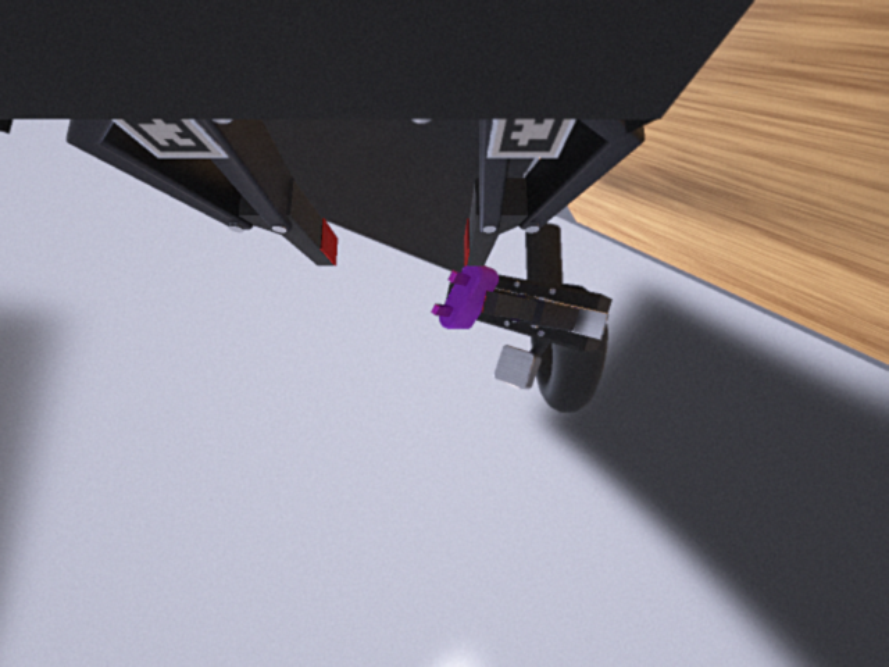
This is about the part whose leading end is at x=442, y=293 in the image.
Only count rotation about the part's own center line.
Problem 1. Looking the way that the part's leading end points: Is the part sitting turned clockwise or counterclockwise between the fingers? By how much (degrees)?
counterclockwise, 19°
